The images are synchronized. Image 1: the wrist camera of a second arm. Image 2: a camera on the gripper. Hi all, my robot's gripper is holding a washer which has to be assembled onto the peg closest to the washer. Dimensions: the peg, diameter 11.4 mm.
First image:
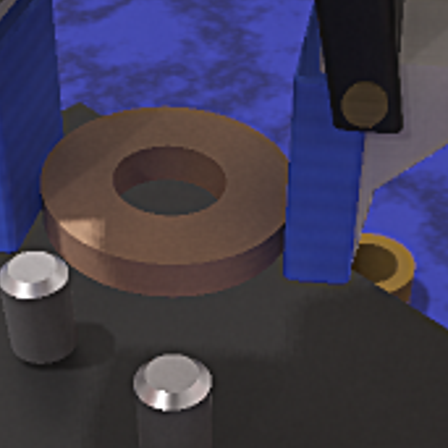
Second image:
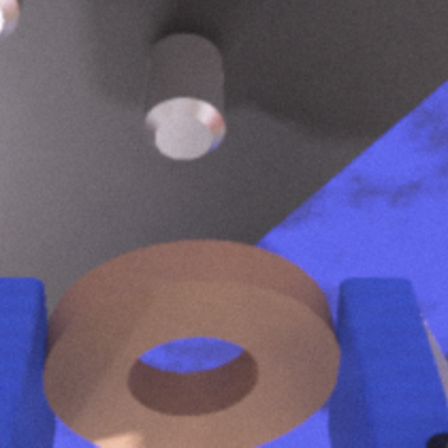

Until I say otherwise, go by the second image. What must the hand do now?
Tilt the washer's tail end 4° left, pivoting on its leading end. Shift the washer 0.9 mm left and 0.9 mm toward the camera. Then guide it straight on.
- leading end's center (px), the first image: [168, 213]
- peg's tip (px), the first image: [172, 373]
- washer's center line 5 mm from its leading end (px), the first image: [169, 180]
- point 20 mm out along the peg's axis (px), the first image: [166, 266]
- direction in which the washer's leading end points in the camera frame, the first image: [-0.04, 0.65, 0.76]
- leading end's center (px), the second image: [190, 334]
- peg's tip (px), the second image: [183, 138]
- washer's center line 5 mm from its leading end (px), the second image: [193, 377]
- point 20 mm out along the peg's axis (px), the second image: [182, 257]
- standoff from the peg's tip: 29.4 mm
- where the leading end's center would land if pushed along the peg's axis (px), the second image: [190, 143]
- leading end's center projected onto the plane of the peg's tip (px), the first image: [177, 378]

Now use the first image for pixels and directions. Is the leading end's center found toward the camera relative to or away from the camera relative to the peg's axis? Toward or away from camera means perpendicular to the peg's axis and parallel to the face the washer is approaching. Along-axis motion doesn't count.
toward

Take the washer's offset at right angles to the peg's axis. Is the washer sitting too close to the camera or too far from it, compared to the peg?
Too close

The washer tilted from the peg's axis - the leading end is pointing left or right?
left

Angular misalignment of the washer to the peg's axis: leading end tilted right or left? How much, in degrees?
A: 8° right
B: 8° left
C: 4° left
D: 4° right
C
